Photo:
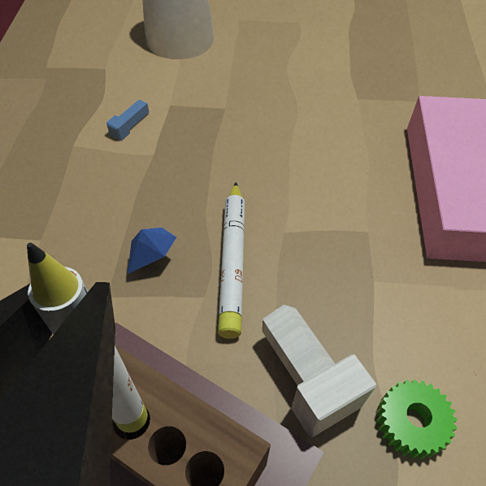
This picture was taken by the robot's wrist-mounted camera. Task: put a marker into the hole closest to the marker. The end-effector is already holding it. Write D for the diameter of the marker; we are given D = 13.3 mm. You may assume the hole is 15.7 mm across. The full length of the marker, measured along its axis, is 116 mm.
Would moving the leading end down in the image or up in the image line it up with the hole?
down

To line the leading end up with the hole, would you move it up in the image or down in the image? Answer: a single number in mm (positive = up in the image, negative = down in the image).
-1.2

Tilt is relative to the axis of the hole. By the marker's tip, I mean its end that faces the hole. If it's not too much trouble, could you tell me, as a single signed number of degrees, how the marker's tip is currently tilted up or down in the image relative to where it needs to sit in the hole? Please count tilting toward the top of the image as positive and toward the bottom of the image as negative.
-3°
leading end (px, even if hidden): (132, 417)
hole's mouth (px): (131, 420)
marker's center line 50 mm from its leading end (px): (102, 368)
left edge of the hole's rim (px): (112, 420)
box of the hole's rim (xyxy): [112, 402, 150, 439]
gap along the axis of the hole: 0.4 mm
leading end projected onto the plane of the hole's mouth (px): (132, 417)
